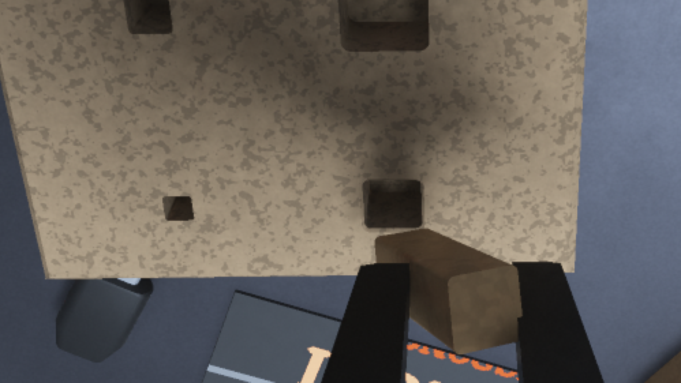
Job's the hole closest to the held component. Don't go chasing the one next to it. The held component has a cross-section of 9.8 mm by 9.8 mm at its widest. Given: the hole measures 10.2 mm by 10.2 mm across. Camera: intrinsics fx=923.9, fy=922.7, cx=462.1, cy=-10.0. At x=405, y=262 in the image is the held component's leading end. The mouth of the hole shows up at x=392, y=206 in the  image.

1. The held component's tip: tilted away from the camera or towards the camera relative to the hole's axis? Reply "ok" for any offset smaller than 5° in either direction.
away
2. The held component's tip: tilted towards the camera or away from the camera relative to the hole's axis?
away
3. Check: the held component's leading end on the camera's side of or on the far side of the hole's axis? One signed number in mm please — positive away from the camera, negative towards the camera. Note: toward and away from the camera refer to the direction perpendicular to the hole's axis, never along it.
2.2
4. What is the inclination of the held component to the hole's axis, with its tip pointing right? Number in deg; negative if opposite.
-17.6
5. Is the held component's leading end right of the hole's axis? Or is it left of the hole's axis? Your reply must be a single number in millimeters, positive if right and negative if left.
3.0
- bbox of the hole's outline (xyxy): [361, 181, 422, 230]
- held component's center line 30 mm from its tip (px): x=472, y=300
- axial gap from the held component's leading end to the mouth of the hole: 11.9 mm
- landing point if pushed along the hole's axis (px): x=408, y=217
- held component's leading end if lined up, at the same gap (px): x=387, y=249
